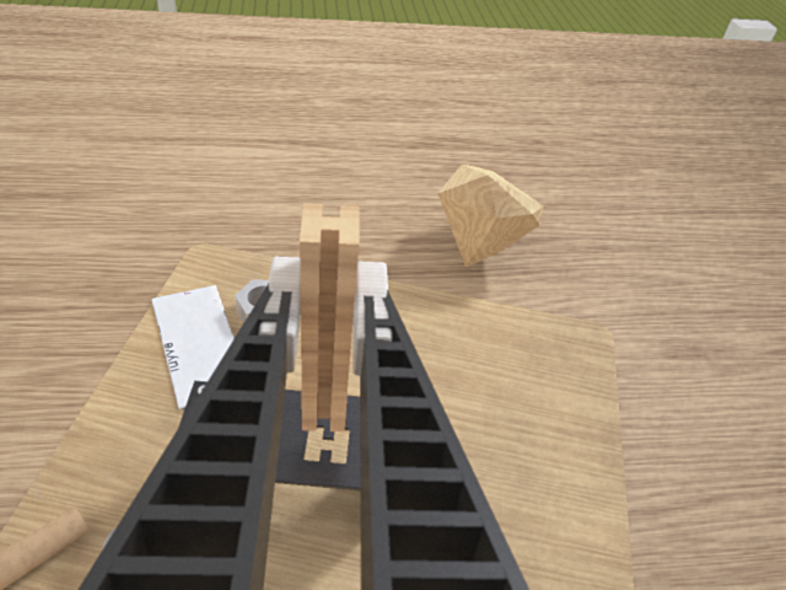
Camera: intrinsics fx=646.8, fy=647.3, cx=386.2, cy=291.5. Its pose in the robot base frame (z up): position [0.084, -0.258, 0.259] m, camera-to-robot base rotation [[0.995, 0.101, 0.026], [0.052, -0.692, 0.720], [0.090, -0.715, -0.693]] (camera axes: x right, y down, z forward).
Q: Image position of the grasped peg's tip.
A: (324, 412)
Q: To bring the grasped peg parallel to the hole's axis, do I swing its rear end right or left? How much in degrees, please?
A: 0°
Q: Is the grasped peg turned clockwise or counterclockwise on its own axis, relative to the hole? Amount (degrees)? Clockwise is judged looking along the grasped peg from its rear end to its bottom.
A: counterclockwise, 5°
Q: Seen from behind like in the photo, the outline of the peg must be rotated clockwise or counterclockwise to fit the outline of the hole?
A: clockwise
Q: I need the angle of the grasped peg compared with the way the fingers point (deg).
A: 79°
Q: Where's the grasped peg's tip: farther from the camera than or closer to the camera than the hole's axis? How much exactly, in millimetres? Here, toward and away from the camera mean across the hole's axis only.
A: farther, 3 mm
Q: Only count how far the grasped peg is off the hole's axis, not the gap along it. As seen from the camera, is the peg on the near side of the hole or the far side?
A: far
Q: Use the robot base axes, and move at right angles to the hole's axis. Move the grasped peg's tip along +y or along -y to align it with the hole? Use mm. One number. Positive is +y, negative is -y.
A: -3
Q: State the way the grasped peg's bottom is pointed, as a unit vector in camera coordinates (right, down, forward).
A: [-0.09, 0.68, 0.73]
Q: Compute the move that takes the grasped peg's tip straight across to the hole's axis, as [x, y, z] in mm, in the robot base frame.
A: [1.9, -2.9, 0.0]
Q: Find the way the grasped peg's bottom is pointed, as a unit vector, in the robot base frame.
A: [0.00, 0.05, -1.00]
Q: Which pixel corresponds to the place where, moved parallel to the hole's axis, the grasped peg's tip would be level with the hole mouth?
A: (323, 436)
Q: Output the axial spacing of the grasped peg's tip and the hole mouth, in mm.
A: 16 mm
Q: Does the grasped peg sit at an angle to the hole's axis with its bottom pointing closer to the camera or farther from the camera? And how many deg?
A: farther, 3°
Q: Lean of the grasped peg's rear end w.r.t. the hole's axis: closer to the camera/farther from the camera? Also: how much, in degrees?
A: closer, 3°
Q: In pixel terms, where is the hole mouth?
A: (327, 443)
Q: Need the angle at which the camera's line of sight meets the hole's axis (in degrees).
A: 33°
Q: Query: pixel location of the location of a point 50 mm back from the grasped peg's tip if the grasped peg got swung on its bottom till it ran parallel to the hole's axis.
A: (327, 319)
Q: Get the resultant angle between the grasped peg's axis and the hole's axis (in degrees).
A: 3°
